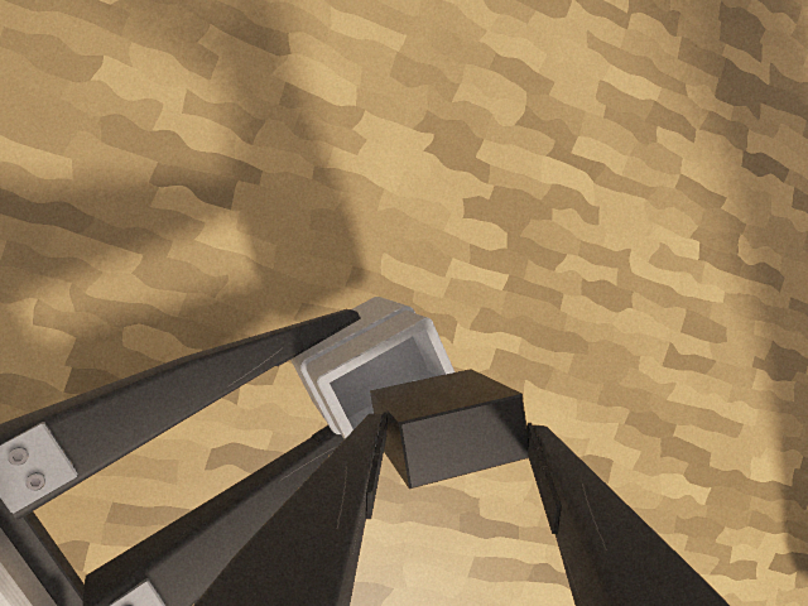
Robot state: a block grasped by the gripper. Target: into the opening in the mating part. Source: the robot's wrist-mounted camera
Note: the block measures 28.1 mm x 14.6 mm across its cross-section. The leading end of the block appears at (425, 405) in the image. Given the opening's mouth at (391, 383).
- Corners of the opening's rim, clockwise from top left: (329, 382), (425, 329), (450, 383), (357, 438)
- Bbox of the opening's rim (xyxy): [329, 329, 450, 438]
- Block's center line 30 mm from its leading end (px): (463, 437)
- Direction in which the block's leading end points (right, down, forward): [-0.24, -0.06, 0.97]
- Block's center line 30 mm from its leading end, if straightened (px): (475, 443)
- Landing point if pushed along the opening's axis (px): (399, 386)
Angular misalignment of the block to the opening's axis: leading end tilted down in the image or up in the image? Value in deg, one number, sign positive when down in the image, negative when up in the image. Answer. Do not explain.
3
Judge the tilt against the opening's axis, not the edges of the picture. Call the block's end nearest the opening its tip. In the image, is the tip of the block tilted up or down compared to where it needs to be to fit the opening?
down
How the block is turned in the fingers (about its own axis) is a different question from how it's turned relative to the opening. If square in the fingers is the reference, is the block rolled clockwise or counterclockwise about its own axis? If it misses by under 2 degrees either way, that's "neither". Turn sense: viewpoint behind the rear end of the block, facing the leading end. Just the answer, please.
Counterclockwise
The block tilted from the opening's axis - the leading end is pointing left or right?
Right
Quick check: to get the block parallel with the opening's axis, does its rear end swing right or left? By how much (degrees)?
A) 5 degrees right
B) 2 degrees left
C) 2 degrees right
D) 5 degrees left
A
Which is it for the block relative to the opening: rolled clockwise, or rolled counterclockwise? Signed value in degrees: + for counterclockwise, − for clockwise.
-17
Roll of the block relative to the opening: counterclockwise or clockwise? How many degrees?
Clockwise, 17 degrees
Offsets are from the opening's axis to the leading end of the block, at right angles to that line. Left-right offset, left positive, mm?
-2 mm
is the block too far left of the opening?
no
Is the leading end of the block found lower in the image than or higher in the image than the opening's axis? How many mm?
Lower, 1 mm
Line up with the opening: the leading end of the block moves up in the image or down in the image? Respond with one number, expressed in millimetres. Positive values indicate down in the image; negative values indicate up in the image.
-1
